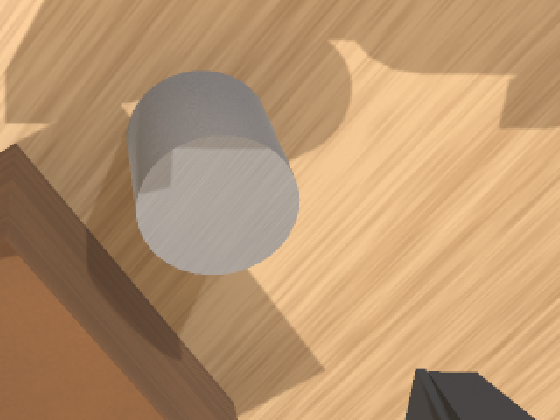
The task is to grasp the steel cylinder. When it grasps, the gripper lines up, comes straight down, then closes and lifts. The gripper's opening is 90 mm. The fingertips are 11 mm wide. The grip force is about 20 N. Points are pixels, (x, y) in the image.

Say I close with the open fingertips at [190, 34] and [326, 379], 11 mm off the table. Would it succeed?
Yes.
